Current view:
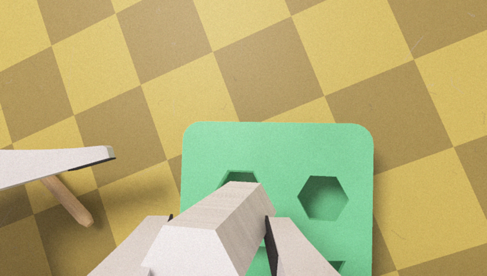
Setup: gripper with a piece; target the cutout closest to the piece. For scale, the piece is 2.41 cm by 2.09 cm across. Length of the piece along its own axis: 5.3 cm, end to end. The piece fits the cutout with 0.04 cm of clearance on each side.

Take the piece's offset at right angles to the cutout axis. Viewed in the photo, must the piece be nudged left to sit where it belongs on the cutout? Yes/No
Yes

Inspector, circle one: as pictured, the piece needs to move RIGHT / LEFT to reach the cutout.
Left

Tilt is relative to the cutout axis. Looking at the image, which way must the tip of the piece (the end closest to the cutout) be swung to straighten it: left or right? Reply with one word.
left

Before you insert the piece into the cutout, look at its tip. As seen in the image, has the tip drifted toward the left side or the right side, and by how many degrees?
The right side, 3 degrees

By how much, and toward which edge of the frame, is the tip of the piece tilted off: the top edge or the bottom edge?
5° toward the top edge

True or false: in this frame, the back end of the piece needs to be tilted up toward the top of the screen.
True
